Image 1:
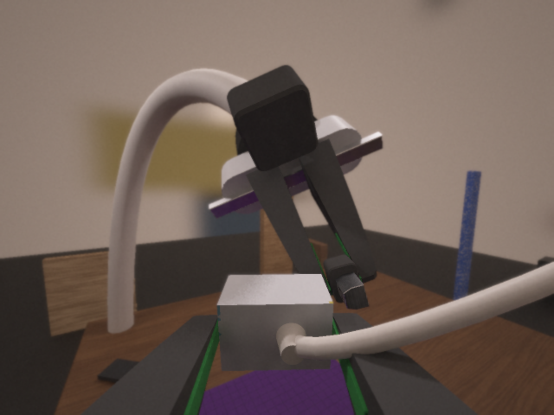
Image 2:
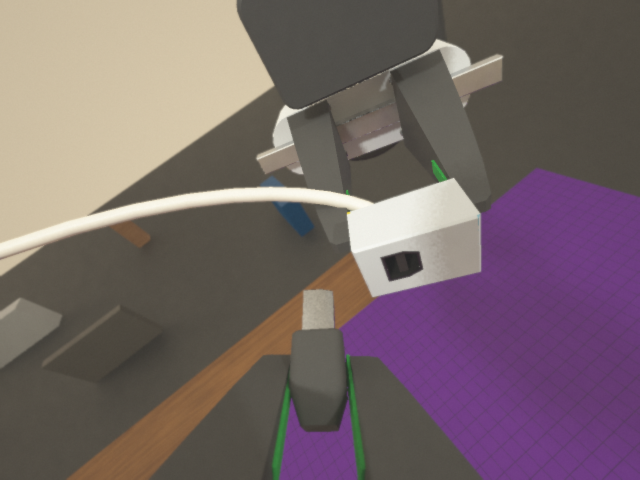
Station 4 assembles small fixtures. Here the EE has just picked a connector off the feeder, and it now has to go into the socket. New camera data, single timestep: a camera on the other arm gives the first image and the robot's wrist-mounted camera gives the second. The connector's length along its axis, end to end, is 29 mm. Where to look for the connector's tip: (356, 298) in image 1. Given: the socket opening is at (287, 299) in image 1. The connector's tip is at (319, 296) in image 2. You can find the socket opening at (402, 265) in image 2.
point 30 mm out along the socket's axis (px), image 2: (443, 396)
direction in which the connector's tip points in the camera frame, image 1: [-0.02, 0.11, -0.99]
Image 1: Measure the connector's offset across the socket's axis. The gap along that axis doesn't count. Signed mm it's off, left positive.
-21.1 mm
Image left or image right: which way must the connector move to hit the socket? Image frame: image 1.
Image left
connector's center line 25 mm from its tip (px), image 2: (320, 403)
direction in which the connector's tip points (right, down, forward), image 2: [-0.01, -0.75, 0.66]
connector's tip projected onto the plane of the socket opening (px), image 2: (319, 290)
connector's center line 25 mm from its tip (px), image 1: (338, 271)
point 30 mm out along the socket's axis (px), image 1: (283, 260)
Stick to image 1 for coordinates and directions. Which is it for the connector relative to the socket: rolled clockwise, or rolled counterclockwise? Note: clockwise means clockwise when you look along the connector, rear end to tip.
clockwise
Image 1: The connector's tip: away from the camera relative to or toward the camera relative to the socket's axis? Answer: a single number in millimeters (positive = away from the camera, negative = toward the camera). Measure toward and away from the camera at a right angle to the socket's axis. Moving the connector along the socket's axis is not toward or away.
8.8
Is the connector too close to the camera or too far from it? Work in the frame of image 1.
Too far
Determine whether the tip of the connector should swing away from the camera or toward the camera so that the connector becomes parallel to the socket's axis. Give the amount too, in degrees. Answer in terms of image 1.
away, 6°
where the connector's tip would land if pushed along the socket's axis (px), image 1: (358, 302)
